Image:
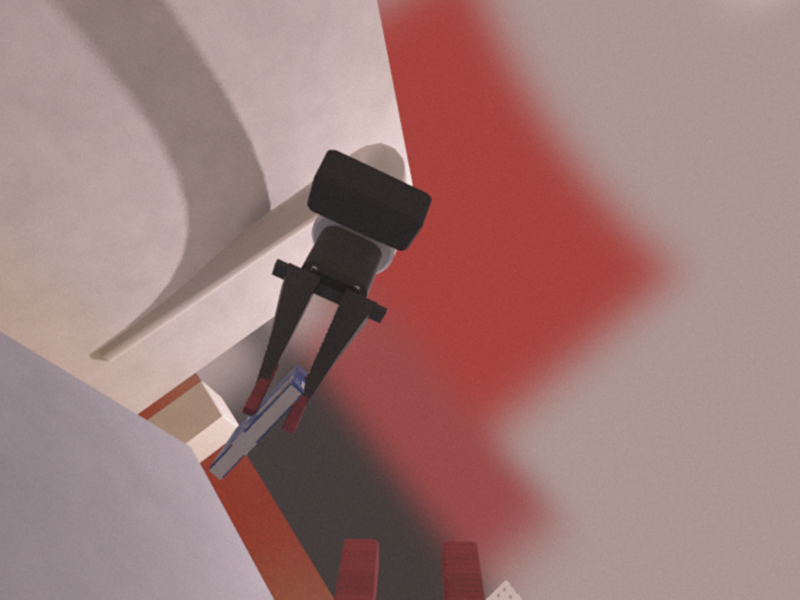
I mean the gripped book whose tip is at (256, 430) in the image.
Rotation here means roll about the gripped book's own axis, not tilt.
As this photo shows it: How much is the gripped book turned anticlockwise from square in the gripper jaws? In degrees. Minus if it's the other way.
-19.5
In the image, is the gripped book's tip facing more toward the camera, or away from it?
Toward
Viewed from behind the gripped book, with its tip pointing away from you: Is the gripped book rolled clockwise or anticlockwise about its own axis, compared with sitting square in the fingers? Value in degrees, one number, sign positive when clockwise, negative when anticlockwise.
-19.5
